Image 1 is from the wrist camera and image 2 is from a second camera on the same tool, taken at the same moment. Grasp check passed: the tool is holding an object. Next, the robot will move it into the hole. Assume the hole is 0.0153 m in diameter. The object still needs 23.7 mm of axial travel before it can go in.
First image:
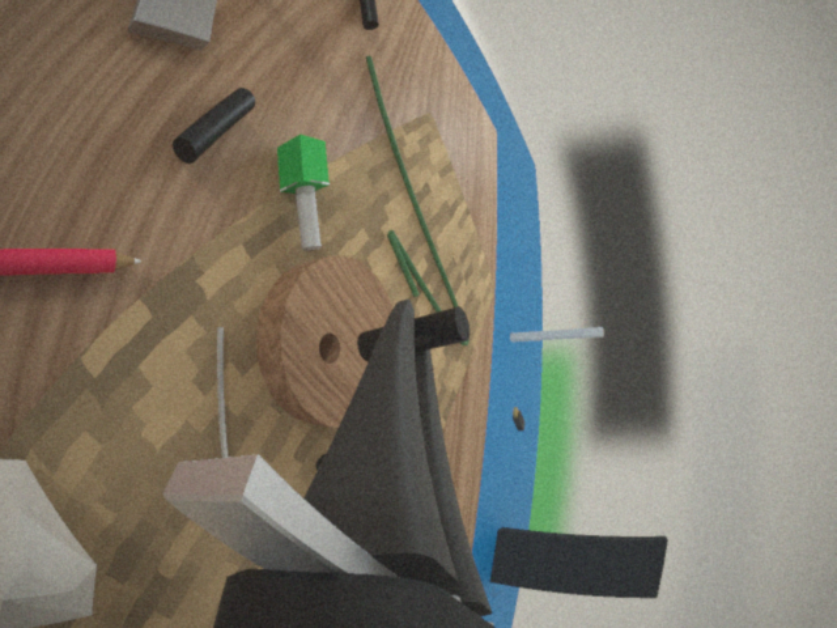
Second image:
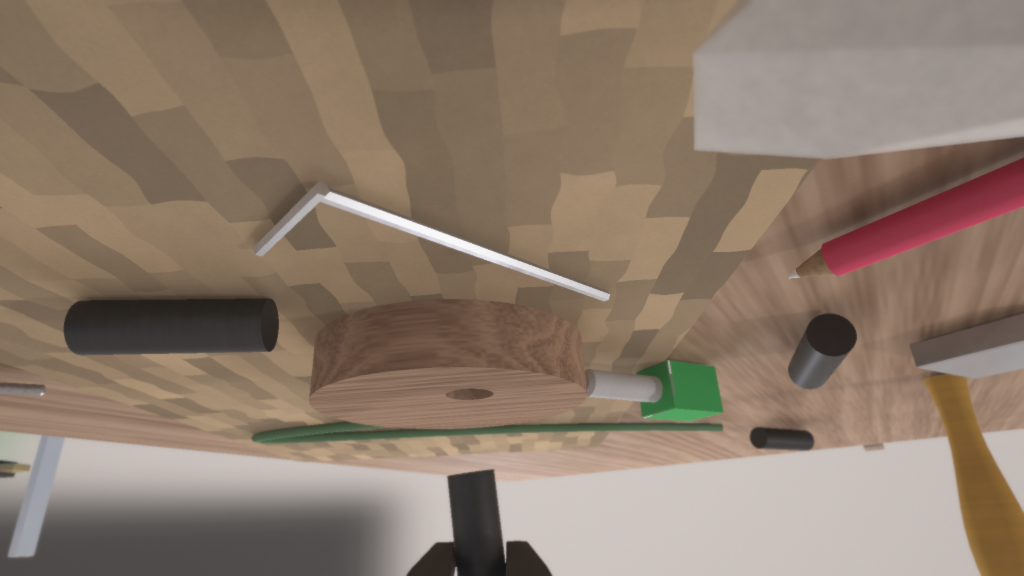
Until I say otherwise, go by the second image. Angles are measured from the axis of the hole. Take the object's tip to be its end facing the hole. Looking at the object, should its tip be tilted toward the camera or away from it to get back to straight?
away
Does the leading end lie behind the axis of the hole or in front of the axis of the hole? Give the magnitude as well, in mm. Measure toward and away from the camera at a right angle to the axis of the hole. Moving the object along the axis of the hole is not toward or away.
0 mm
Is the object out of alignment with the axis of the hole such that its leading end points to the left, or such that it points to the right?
left
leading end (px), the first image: (367, 347)
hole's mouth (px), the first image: (330, 348)
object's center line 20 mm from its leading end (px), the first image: (404, 338)
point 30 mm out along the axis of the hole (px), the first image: (377, 346)
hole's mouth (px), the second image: (469, 394)
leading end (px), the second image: (470, 472)
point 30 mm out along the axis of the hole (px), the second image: (471, 494)
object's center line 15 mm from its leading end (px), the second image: (476, 525)
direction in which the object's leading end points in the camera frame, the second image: [-0.14, -0.96, 0.26]
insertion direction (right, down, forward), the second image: [-0.04, -0.92, 0.40]
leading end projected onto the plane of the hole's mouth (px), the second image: (469, 394)
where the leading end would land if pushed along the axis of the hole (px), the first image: (330, 347)
